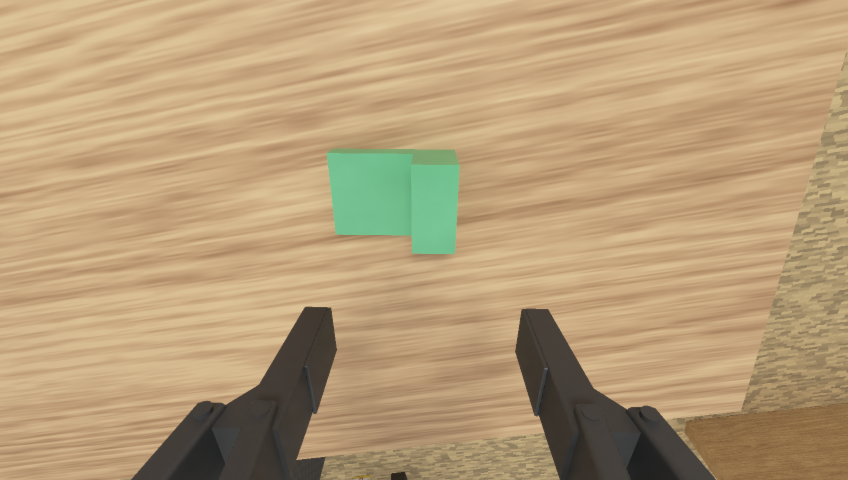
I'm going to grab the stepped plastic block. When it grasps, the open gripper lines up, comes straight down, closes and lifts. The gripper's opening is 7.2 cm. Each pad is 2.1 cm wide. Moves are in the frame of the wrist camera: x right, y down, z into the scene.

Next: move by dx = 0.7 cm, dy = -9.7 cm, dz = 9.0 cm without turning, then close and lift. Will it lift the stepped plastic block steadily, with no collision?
Yes.
